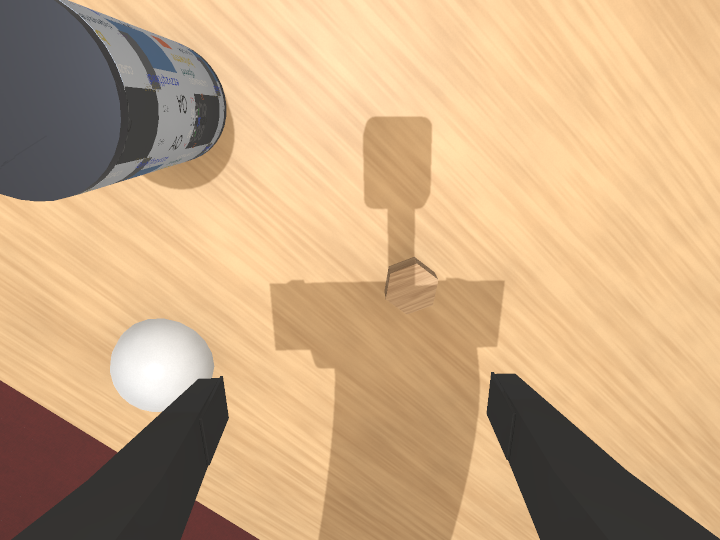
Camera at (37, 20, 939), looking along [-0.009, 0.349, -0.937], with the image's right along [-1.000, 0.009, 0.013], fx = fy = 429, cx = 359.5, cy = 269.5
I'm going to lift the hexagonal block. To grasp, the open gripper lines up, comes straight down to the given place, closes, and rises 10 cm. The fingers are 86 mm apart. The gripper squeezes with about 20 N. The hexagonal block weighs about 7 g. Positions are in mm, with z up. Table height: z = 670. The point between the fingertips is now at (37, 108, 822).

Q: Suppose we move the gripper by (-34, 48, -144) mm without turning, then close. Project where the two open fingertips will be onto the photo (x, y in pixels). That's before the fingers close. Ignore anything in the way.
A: (343, 322) and (469, 321)

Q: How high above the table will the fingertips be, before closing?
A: 8 mm

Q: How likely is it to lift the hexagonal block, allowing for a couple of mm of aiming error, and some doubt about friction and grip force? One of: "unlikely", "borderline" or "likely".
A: unlikely

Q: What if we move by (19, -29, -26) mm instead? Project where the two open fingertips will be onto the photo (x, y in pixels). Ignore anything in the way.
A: (184, 286) and (423, 283)

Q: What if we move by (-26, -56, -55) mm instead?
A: (313, 195) and (526, 192)
